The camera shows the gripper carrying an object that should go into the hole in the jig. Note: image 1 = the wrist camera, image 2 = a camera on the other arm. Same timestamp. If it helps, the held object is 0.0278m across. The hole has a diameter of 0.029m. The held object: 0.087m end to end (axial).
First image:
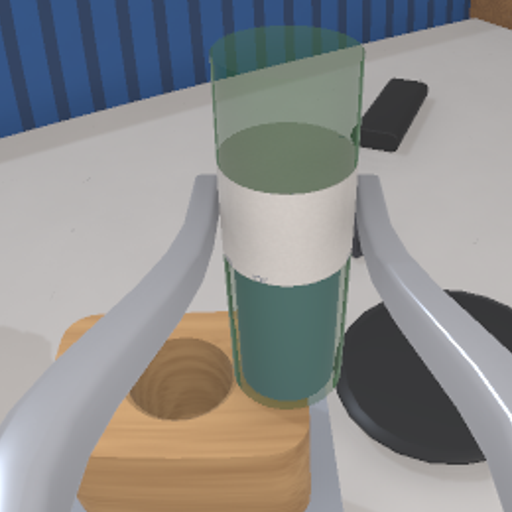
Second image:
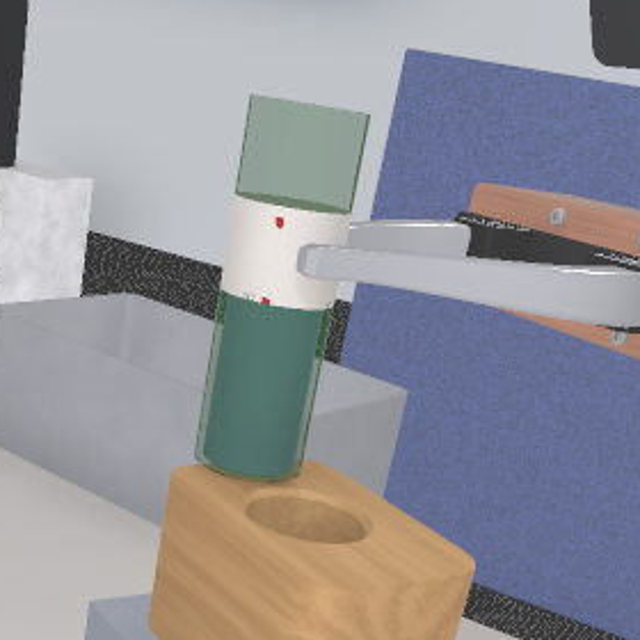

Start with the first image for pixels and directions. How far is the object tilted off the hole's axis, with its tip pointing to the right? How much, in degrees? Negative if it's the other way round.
-1.8
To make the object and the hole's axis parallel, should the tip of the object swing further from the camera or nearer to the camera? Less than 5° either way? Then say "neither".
neither
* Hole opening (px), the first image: [179, 372]
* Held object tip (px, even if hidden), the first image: [287, 369]
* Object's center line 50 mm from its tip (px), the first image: [287, 218]
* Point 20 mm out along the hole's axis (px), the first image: [166, 321]
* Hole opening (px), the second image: [306, 514]
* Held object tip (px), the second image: [246, 465]
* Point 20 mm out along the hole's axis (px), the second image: [323, 435]
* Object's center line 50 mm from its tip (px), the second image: [281, 269]
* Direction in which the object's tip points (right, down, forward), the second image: [-0.15, 0.91, 0.38]
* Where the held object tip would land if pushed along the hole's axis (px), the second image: [246, 468]
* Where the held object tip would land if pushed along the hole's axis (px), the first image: [287, 371]
